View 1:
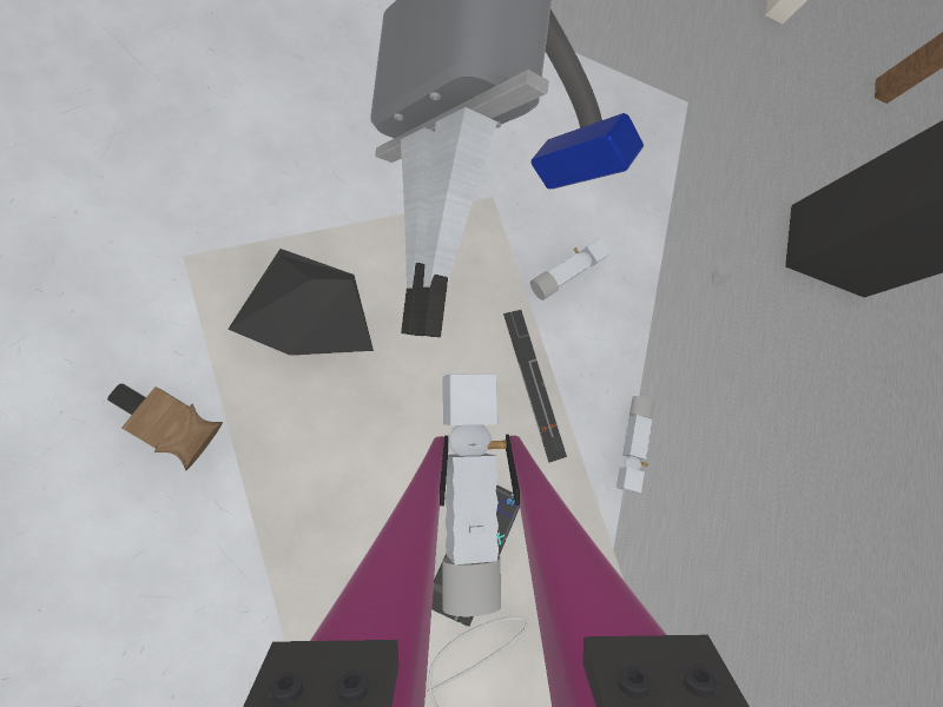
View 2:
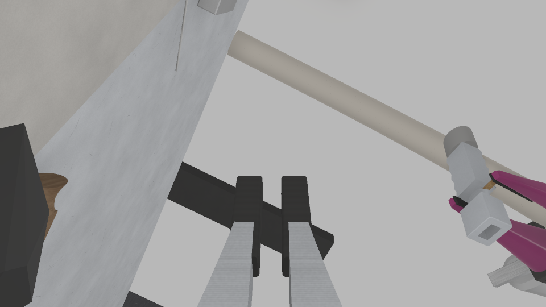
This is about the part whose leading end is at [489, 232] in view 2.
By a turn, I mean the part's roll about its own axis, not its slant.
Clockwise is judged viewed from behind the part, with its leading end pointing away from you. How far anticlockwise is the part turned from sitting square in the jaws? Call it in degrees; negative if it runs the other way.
-15
